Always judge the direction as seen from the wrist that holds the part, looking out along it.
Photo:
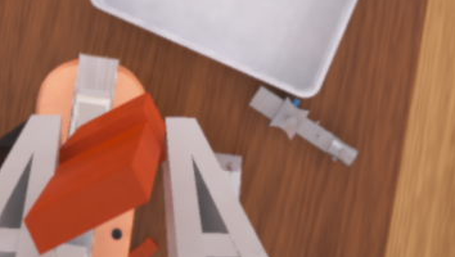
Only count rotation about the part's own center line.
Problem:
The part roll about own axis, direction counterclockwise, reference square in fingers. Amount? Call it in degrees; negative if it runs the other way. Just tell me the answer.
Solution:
28
